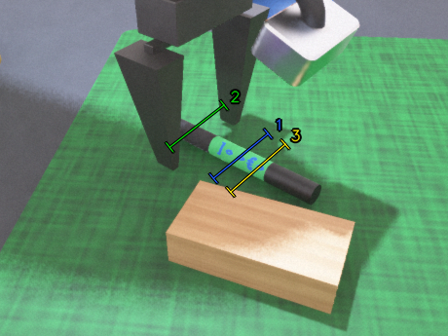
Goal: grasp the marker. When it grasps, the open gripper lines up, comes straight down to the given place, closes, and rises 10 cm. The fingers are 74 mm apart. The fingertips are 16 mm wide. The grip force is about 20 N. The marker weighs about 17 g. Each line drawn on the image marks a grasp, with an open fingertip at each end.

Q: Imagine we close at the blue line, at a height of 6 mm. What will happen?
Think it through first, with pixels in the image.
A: Open fingertips: (213, 178) and (268, 133)
Way in: clear.
The fingers overlap it by 10 mm from their tips.
Width at the pads: 16 mm
Once gripped, the pads press on it head-on.
Weight: about 17 g
Center of mass: (238, 157), 1 mm horizontally from the middle of where it's gripped
The pads can hold that.
Answer: It's held firmly, and lifts cleanly.
